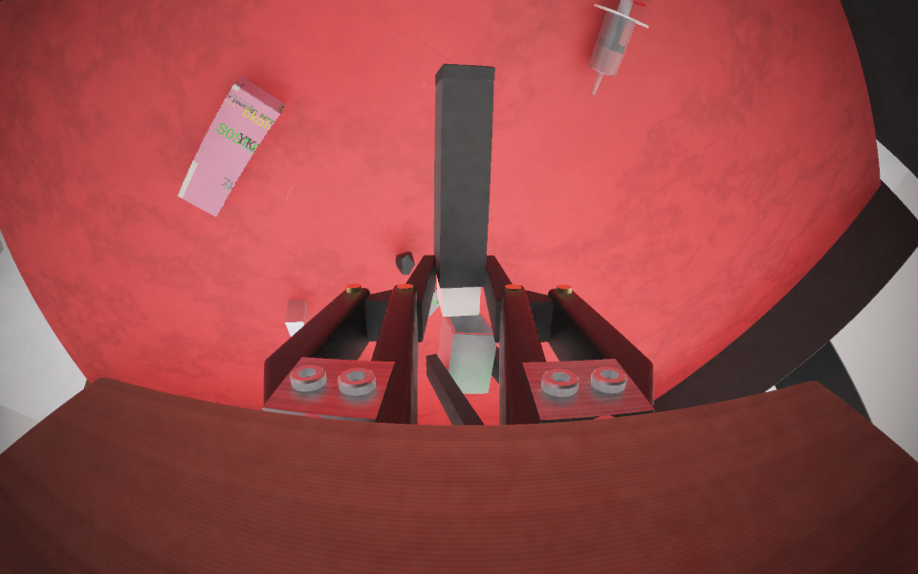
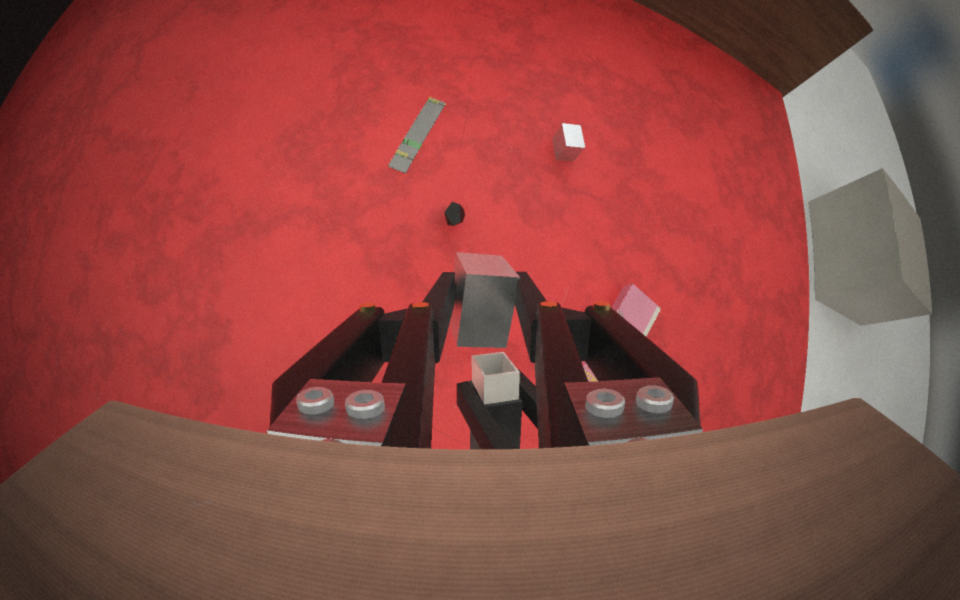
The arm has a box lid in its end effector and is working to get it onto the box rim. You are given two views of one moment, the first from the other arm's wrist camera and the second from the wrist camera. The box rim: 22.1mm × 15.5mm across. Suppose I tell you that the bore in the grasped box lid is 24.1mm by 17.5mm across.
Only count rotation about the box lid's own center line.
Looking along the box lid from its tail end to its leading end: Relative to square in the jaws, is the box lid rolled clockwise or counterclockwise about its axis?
counterclockwise
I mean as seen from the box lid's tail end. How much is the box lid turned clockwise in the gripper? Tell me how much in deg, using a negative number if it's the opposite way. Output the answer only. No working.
-12
